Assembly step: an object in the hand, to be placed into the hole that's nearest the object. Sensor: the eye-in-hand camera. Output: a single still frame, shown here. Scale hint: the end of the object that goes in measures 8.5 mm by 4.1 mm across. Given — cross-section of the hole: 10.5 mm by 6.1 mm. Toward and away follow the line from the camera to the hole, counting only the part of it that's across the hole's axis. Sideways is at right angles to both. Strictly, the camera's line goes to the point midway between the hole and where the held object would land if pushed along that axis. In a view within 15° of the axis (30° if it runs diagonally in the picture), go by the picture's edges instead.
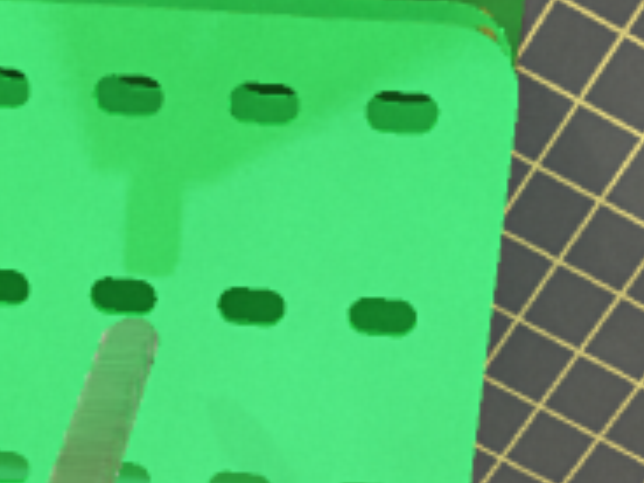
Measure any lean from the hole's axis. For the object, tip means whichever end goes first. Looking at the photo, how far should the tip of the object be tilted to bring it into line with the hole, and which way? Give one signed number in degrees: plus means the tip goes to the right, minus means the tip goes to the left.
3°
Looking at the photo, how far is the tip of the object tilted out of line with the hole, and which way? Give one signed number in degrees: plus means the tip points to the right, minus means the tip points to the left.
-3°
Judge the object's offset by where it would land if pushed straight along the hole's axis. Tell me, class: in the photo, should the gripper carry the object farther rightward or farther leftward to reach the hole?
It should carry it farther leftward.
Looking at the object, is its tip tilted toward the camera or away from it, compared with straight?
toward
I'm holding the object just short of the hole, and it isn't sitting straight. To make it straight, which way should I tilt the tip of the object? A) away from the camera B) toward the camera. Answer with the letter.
A
